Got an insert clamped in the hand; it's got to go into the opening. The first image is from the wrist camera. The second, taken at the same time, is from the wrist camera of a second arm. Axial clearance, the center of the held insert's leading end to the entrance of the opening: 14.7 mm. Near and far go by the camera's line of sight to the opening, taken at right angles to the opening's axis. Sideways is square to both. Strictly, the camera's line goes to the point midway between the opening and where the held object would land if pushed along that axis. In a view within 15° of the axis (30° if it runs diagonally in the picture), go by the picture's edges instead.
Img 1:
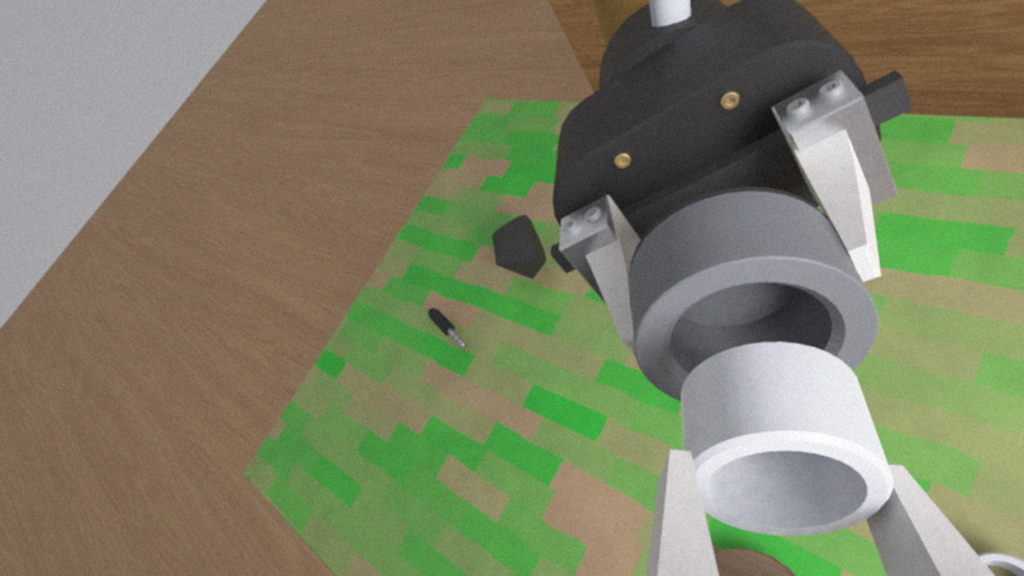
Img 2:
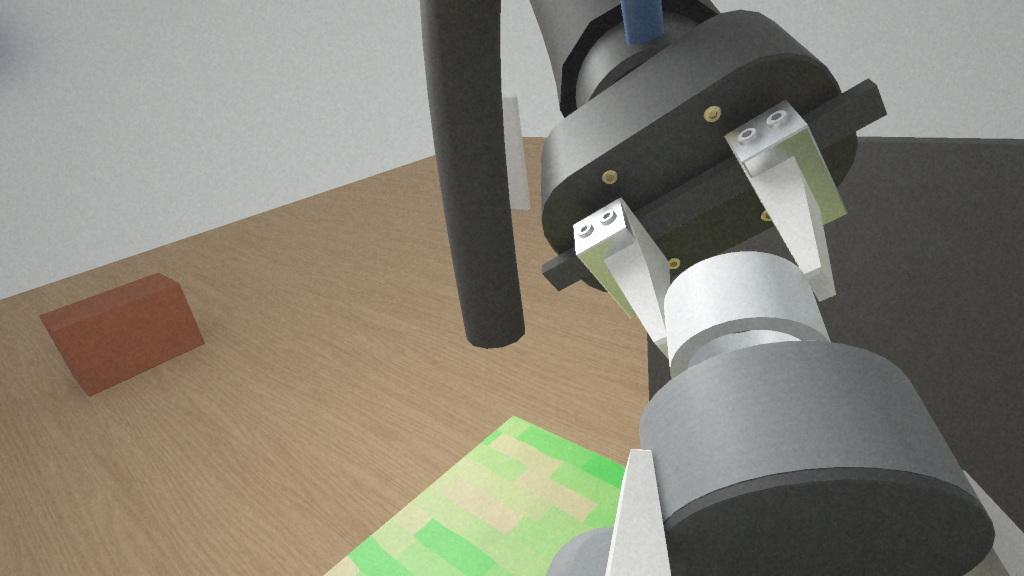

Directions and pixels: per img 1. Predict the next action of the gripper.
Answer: Swing the insert's rear end 4° right and 3° to the far side, pivoting on its leading end. Then push it straight in.
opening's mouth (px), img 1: [750, 345]
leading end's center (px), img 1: [766, 399]
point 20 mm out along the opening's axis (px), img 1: [771, 420]
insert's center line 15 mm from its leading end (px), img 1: [778, 463]
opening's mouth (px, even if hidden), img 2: [768, 425]
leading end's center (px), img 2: [749, 367]
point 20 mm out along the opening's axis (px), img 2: [744, 349]
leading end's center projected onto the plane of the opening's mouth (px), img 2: [767, 425]
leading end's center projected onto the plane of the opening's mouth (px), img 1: [750, 345]
